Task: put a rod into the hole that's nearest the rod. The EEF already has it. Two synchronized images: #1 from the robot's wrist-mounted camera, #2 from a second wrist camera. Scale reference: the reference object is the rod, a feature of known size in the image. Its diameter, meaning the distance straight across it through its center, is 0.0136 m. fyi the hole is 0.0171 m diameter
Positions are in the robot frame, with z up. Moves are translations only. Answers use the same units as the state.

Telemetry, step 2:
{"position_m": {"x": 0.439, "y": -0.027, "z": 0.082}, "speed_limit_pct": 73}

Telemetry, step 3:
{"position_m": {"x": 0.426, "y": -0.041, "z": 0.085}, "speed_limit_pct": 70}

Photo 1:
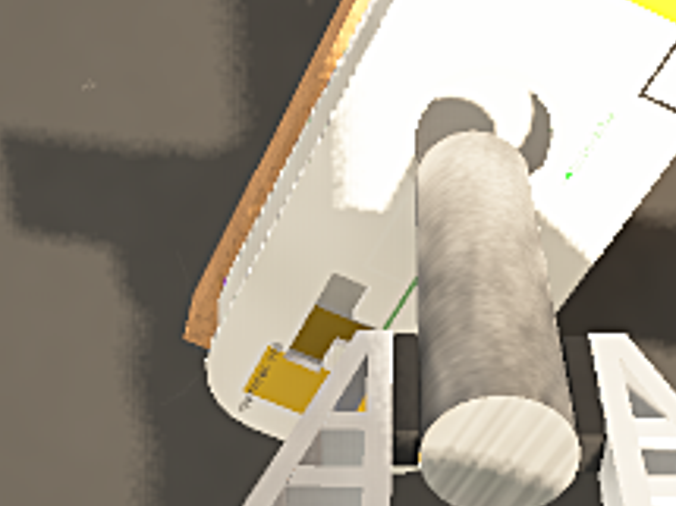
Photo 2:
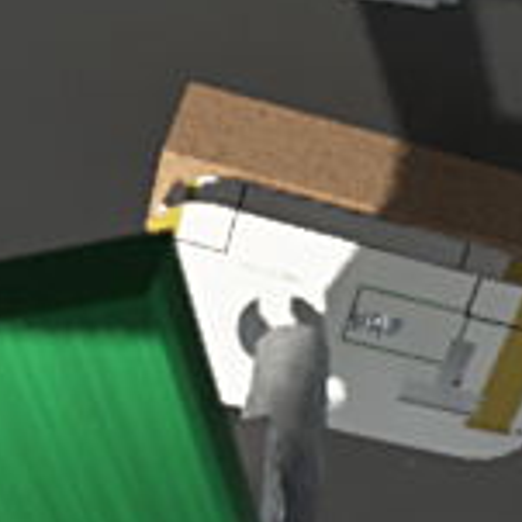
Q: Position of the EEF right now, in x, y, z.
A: {"x": 0.426, "y": -0.041, "z": 0.085}

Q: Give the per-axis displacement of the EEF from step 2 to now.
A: {"x": -0.013, "y": -0.014, "z": 0.003}
